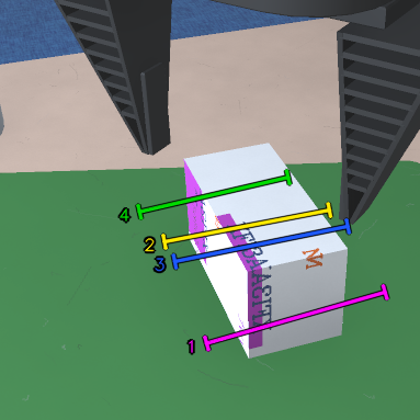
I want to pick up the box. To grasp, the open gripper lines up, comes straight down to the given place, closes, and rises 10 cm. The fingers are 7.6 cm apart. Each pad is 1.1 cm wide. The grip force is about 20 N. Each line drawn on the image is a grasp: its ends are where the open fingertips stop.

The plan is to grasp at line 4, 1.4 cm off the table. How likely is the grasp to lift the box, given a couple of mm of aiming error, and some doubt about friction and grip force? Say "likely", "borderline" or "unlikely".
unlikely
